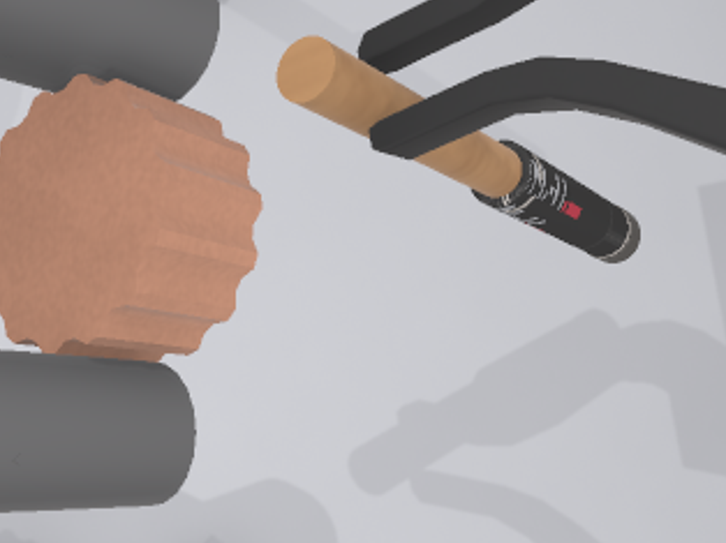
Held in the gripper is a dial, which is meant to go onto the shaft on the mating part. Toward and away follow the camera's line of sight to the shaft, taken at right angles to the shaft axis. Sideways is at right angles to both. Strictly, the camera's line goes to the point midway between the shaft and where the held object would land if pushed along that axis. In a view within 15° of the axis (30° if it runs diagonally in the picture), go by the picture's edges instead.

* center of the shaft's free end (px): [305, 69]
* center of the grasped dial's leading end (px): [161, 236]
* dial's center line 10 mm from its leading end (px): [91, 219]
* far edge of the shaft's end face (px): [280, 60]
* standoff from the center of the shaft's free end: 21 mm
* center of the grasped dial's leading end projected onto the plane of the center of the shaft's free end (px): [280, 265]
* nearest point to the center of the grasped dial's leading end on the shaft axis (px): [194, 11]
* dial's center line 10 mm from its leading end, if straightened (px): [91, 219]
